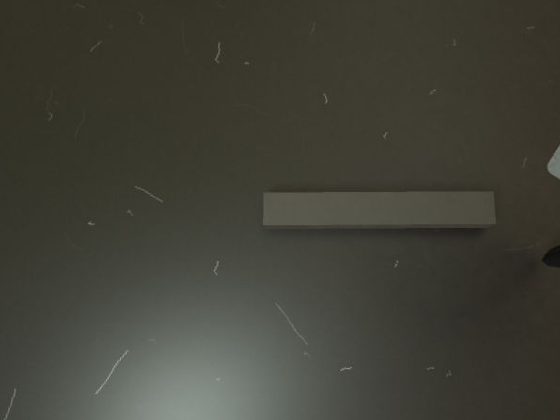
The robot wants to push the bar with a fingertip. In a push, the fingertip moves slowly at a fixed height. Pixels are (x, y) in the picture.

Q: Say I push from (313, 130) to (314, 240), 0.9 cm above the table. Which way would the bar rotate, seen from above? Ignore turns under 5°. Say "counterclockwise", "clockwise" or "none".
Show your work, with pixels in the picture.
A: In the picture, it goes mostly down.
The center of mass is at (377, 210).
The push's line passes left of the center of mass.
Pushing down, left of the center of mass, turns it counterclockwise.
Answer: counterclockwise
